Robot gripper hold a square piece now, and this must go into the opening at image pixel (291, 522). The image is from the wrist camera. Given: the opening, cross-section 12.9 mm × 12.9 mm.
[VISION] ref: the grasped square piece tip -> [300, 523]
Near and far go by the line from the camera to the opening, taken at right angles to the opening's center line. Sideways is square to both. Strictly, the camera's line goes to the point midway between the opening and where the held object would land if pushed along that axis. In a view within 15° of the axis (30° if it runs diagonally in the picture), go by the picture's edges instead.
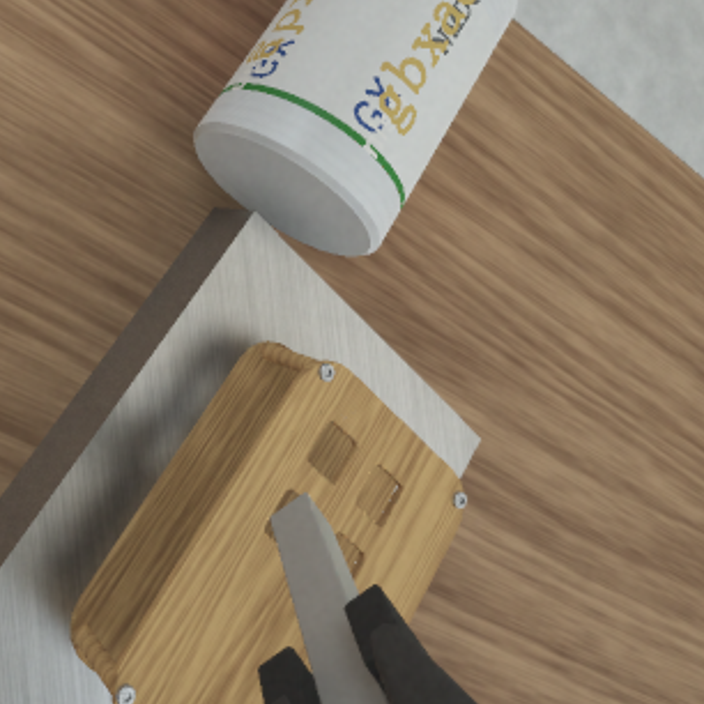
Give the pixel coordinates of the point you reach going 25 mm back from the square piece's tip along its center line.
[321, 582]
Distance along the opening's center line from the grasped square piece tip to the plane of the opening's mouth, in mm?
16.3 mm
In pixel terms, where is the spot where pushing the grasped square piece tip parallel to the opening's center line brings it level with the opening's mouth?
[263, 499]
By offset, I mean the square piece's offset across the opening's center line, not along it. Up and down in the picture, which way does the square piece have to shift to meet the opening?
Down
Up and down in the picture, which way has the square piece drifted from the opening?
Up
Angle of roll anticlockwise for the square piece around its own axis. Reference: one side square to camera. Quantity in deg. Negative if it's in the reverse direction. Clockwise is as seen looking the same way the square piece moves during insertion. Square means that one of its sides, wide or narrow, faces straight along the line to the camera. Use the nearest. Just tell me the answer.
17
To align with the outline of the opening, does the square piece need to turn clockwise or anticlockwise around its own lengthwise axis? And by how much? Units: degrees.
12 degrees anticlockwise
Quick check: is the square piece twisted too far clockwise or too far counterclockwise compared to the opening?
clockwise
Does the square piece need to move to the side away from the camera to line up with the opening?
Yes
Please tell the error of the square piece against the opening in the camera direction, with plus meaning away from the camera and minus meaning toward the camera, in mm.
-11.3 mm
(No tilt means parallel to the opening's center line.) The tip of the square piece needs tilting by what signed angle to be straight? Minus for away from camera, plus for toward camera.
+19°
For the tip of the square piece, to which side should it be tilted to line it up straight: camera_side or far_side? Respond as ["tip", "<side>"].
["tip", "camera_side"]
